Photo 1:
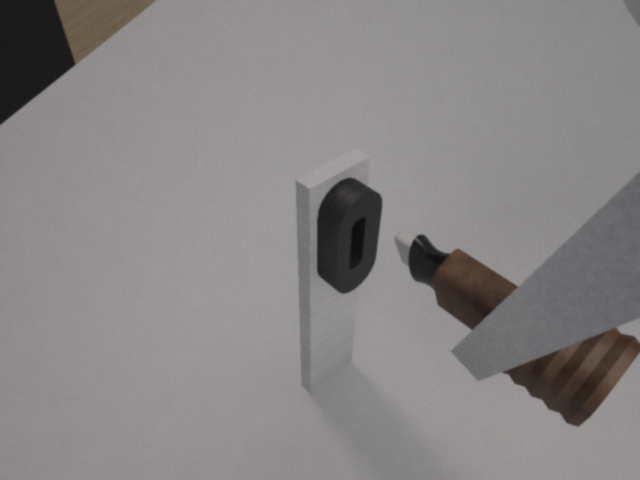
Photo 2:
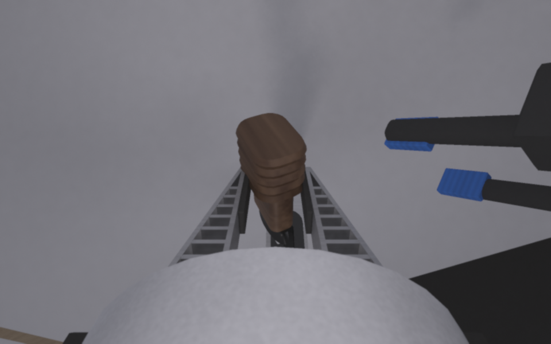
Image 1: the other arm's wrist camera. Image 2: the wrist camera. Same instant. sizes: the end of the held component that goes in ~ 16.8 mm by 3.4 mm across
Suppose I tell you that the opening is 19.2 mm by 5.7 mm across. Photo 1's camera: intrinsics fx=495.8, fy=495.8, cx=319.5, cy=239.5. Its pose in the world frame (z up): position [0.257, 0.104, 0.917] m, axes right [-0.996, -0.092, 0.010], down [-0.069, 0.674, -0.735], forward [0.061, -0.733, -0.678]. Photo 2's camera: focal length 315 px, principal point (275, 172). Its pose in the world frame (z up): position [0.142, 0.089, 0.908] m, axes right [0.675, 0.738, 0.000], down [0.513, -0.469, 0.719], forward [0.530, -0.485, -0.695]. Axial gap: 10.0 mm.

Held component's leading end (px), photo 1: (401, 246)
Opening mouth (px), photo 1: (357, 244)
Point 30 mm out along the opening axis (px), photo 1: (439, 302)
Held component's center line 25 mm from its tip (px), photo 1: (474, 296)
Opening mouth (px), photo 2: (288, 239)
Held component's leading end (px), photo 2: (273, 231)
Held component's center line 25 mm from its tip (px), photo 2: (272, 198)
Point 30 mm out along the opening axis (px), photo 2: (290, 204)
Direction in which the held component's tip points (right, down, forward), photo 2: [0.02, 0.72, 0.70]
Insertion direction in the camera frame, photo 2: [0.00, 0.70, 0.72]
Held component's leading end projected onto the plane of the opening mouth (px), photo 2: (273, 241)
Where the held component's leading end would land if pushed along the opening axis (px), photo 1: (376, 229)
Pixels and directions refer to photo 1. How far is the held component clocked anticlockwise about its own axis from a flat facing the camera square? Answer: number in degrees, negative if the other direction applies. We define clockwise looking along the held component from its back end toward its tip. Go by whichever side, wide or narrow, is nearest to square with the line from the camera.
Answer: -16
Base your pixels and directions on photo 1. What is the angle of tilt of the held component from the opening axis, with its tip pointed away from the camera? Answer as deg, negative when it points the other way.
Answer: -2
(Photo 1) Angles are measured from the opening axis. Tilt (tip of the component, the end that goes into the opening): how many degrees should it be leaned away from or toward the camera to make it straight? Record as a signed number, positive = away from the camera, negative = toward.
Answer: 2°
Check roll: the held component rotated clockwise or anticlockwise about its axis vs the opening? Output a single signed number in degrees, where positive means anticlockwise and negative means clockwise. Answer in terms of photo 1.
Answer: 25
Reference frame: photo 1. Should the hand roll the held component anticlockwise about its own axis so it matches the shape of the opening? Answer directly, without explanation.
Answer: No
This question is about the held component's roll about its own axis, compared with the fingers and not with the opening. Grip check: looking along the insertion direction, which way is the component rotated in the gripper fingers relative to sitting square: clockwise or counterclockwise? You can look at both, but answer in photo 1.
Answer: Counterclockwise
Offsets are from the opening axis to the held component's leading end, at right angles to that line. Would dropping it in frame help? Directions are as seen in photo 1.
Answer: Yes
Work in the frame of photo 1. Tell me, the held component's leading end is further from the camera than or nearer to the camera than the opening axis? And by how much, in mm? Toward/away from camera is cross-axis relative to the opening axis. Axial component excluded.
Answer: 4 mm further
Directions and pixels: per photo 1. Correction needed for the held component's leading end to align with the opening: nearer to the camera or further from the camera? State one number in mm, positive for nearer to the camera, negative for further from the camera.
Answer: 4
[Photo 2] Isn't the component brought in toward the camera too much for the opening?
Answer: Yes
